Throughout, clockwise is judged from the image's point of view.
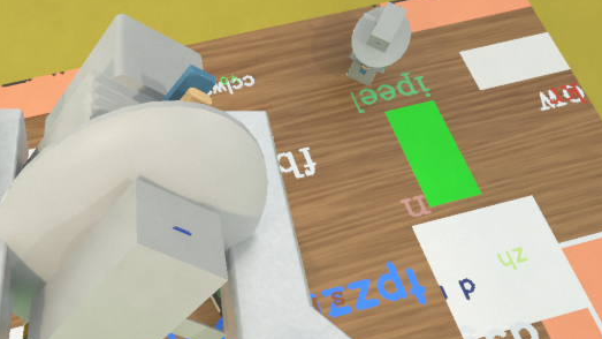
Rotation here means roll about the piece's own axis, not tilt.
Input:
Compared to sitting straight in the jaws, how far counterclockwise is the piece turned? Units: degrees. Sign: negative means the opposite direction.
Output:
-30
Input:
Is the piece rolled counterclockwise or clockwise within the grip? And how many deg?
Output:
clockwise, 30°
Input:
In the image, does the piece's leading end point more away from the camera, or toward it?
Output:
away
